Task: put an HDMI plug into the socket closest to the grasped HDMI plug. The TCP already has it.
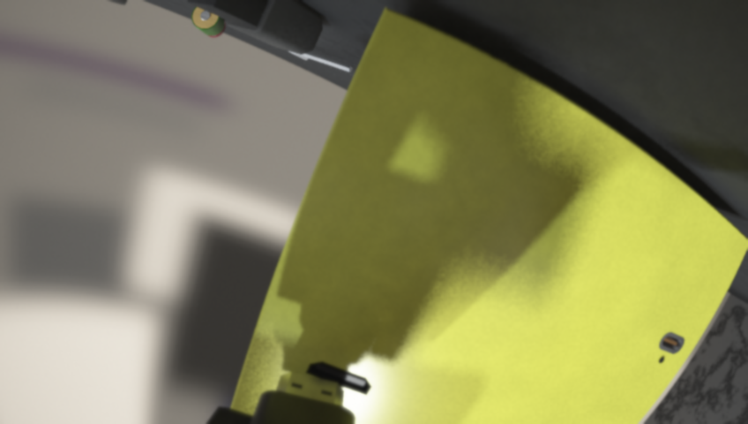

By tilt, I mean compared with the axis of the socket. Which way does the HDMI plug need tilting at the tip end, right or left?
Right
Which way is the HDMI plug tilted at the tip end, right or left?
Left
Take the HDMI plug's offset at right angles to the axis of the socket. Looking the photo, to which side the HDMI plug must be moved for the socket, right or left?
Right
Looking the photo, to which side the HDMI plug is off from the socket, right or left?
Left
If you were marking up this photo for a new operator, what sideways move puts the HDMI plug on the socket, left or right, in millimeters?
Right, 5.4 mm
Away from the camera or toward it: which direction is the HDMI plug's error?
Away from the camera.
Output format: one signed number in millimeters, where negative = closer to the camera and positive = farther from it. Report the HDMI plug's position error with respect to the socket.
2.2
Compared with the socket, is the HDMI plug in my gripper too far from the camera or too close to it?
It's too far from the camera.
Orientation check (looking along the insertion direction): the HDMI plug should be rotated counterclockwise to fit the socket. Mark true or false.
False
